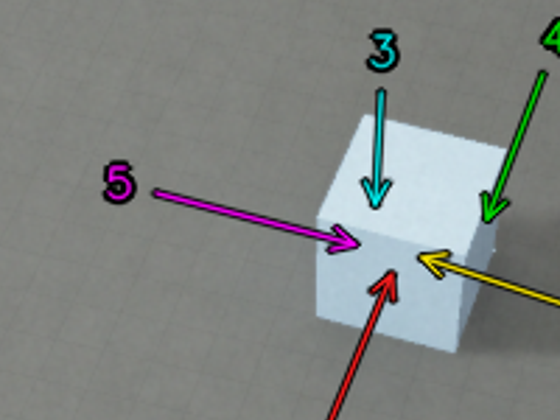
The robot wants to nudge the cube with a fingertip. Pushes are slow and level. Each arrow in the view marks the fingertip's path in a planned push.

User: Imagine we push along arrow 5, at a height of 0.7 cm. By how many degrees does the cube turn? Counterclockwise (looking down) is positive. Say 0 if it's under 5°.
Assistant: 0
